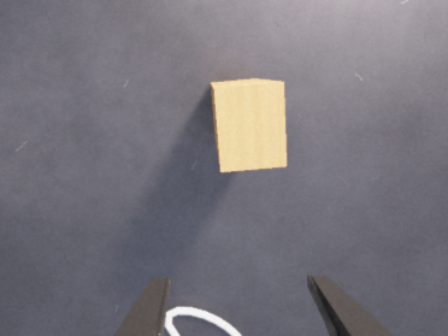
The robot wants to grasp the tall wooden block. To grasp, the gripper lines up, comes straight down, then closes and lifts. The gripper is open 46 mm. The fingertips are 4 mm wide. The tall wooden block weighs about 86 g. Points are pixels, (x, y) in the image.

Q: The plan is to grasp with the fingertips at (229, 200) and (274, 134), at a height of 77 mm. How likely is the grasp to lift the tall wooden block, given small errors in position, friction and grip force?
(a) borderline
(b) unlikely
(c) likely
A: b
